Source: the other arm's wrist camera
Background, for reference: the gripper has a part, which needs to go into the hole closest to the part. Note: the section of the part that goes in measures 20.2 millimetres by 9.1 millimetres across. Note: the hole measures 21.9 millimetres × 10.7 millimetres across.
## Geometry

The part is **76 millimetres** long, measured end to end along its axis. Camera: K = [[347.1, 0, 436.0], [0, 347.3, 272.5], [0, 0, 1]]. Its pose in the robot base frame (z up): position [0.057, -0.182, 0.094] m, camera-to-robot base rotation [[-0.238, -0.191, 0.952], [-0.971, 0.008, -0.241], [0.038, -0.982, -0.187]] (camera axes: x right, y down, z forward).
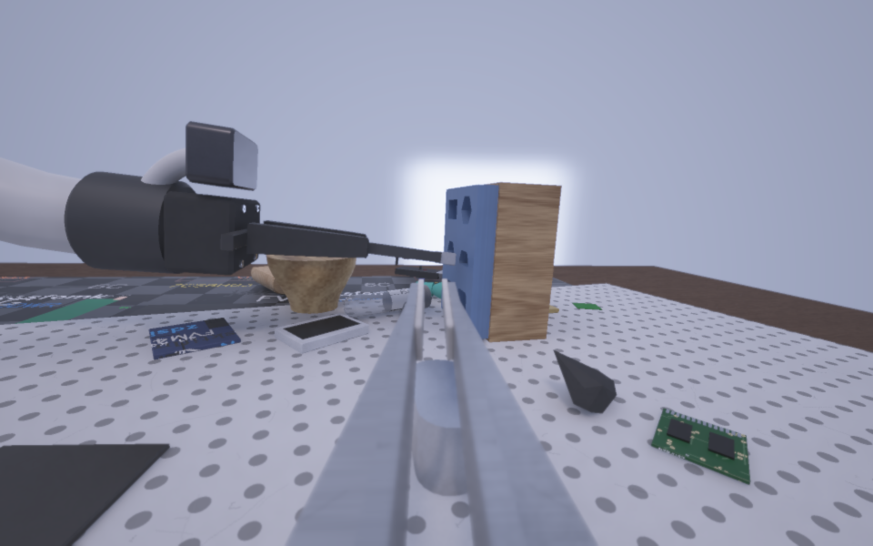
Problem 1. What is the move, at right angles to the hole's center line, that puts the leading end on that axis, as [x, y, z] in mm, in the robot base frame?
[-6.1, 0.0, 1.7]
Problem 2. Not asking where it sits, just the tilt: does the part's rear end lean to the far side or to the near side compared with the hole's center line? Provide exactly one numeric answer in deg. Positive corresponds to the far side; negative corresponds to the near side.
8
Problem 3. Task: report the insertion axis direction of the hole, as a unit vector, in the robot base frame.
[0.00, -1.00, 0.00]
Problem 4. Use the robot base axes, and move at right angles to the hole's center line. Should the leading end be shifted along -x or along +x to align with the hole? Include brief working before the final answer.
Move toward the bottom of the picture ≈ -0.7 mm, along [-0.15, 0.00, -0.99]
Move to the far side ≈ -6.3 mm, along [0.99, 0.00, -0.15]
x: -0.7 × -0.15 + -6.3 × 0.99 = -6.1 mm
So: -x
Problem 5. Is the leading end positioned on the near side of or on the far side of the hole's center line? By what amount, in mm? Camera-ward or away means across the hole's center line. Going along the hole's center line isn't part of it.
Unclear from this view: probably between 4.0 mm to the far side and 15.0 mm to the far side. A closer look or another angle would help.
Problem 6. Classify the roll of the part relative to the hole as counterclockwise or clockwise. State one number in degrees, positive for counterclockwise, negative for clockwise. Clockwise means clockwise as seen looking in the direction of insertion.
6
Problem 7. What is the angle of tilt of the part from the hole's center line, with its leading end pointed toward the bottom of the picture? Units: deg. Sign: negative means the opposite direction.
7
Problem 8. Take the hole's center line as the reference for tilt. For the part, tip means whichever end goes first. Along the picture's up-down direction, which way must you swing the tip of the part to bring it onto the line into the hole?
Upward
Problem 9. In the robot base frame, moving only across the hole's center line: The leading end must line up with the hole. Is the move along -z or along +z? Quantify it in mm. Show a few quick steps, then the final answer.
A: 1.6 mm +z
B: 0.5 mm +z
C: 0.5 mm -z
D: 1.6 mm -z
Move toward the bottom of the picture ≈ -0.7 mm, along [-0.15, 0.00, -0.99]
Move to the far side ≈ -6.3 mm, along [0.99, 0.00, -0.15]
z: -0.7 × -0.99 + -6.3 × -0.15 = 1.6 mm
So: A
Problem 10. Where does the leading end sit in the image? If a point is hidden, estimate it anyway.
[453, 259]
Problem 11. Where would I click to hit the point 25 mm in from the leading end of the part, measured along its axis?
[421, 254]
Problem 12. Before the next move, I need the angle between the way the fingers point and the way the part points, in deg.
9°
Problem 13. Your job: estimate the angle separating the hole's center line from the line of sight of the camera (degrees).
72°
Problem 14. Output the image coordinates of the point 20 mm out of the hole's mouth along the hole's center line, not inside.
[437, 258]
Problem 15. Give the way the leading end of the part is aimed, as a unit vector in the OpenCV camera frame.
[0.99, 0.13, 0.11]
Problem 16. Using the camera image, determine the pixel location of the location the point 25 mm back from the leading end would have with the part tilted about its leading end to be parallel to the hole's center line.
[421, 259]
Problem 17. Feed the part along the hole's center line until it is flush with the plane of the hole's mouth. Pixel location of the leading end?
[461, 259]
